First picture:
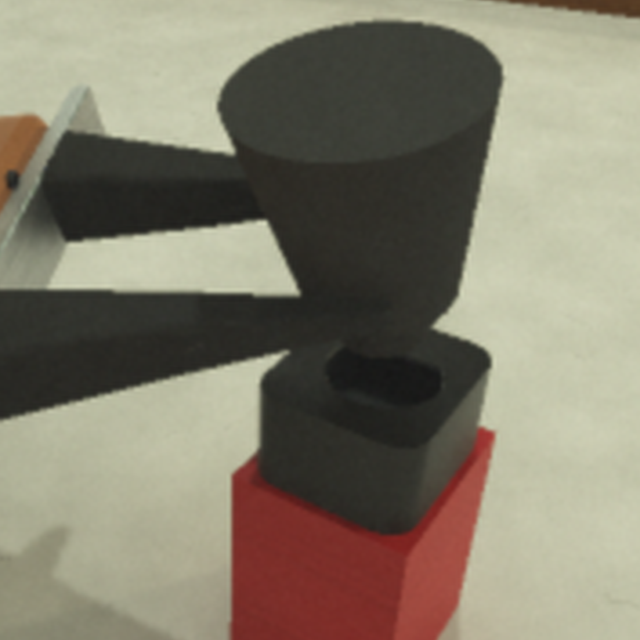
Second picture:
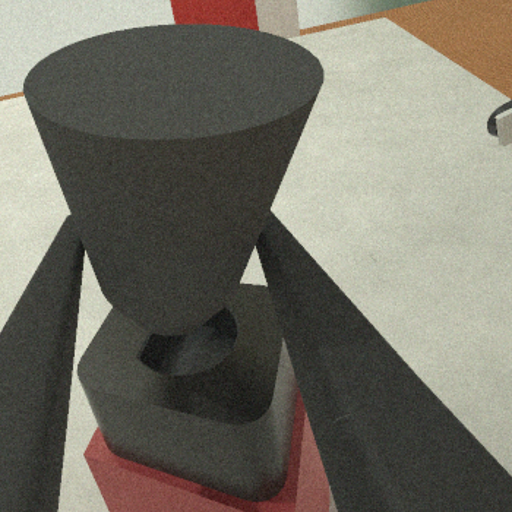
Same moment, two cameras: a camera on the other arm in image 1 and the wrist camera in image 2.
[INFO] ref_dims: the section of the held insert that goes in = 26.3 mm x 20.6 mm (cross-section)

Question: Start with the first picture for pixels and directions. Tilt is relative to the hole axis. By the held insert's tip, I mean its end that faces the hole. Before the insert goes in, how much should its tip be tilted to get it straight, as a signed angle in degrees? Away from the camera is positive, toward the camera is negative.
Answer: -12°

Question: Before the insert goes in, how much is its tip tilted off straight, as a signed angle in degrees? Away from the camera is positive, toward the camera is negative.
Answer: +12°

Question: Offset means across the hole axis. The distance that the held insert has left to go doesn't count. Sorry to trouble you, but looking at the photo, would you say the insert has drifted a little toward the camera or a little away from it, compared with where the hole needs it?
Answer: away

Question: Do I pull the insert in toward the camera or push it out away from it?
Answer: Pull it in toward the camera, 2 mm.

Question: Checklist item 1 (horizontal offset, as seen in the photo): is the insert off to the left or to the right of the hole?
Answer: Left

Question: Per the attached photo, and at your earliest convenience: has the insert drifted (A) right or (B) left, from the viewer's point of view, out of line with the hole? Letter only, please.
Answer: B

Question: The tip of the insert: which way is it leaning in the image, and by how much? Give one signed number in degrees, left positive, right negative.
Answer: -10°

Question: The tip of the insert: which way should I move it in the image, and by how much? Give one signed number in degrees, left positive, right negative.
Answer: 10°

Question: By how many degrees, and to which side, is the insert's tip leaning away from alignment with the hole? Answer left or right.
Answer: 10 degrees, right
